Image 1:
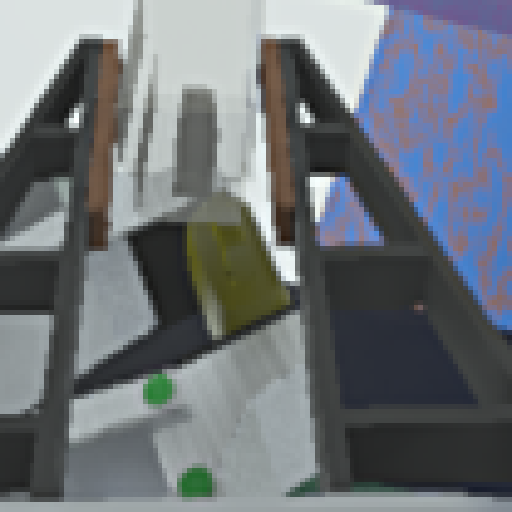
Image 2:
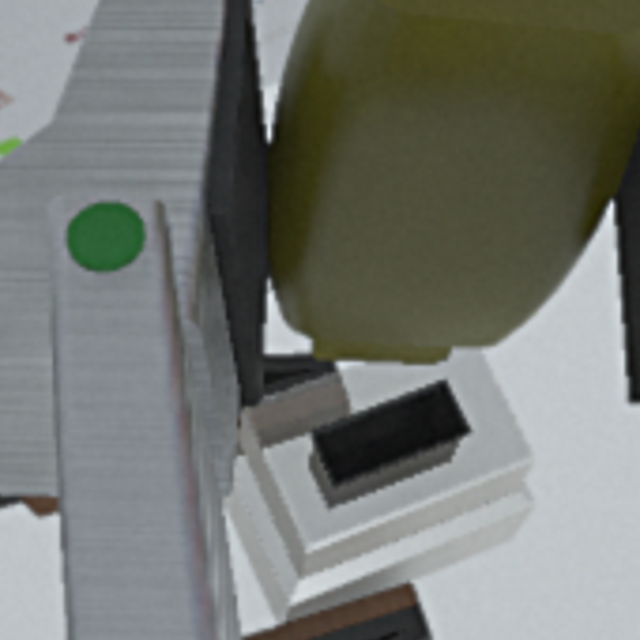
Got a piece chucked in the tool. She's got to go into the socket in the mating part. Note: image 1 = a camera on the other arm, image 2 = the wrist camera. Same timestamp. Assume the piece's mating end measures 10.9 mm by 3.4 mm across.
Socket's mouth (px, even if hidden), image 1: (196, 161)
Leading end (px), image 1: (225, 219)
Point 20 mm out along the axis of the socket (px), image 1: (198, 253)
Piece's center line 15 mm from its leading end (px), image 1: (238, 273)
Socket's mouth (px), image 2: (390, 432)
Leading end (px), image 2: (375, 346)
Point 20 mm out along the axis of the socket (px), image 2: (423, 343)
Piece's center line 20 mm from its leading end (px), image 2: (426, 198)
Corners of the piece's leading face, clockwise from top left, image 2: (316, 327), (431, 334), (434, 365), (317, 359)
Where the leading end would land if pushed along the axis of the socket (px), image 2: (360, 394)
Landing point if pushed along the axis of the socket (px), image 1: (225, 168)

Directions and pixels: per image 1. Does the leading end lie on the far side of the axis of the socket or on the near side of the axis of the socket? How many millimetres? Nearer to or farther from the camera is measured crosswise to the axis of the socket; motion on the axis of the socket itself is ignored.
Near side, 1 mm

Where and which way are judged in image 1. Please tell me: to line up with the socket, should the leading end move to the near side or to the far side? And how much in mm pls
Far side, 1 mm

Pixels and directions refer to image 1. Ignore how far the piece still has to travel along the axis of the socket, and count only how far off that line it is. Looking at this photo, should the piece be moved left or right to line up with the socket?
It should be moved left.

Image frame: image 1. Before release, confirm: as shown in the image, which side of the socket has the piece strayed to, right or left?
Right

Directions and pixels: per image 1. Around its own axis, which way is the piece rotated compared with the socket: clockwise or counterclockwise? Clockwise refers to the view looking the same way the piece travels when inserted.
Clockwise

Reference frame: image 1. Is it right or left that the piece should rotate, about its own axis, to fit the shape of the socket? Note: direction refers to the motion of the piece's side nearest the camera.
Left

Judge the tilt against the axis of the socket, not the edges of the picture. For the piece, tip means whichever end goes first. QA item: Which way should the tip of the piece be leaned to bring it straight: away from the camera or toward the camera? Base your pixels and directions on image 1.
The tip should be leaned 7.0° away from the camera.

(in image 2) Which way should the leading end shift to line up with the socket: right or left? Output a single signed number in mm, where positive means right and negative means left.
3

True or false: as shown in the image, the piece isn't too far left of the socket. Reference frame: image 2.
False
